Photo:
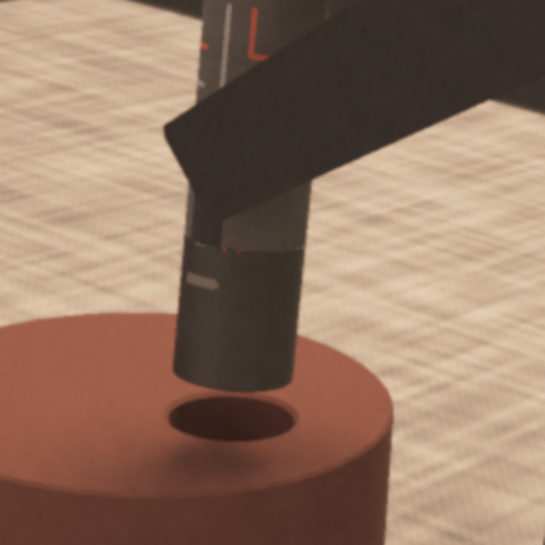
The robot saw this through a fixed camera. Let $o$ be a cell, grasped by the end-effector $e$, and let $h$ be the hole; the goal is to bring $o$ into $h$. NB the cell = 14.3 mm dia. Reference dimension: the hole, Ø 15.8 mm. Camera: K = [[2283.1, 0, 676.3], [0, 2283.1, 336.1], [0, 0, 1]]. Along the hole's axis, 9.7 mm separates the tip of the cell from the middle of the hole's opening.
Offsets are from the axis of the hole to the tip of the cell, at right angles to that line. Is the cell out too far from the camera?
No
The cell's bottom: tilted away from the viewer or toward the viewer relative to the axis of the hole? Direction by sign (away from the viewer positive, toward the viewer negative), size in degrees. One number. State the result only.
-6
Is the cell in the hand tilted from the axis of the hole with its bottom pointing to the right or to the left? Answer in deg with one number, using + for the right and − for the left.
-3
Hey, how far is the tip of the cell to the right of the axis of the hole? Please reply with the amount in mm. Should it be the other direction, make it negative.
-0.1
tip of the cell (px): [232, 377]
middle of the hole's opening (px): [231, 415]
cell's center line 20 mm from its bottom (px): [247, 214]
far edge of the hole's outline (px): [232, 392]
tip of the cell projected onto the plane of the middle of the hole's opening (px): [229, 451]
